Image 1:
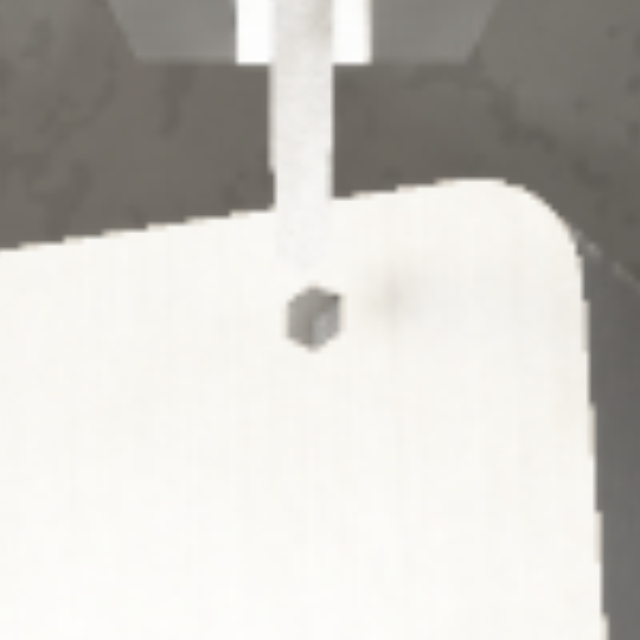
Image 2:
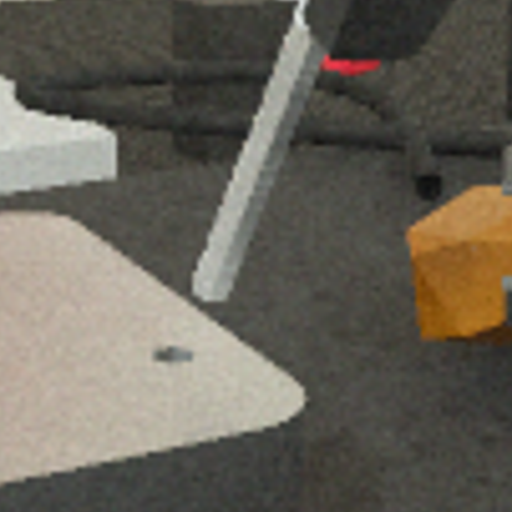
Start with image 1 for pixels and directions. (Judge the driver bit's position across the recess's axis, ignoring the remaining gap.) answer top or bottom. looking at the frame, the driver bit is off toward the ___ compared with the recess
top

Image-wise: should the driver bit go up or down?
Down

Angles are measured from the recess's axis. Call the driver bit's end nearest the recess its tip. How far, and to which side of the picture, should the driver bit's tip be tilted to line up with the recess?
23° to the right

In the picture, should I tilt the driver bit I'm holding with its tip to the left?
No

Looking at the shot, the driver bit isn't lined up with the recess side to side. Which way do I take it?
Left

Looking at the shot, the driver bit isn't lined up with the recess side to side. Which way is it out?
Right

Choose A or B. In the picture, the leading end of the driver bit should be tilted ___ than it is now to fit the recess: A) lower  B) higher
B
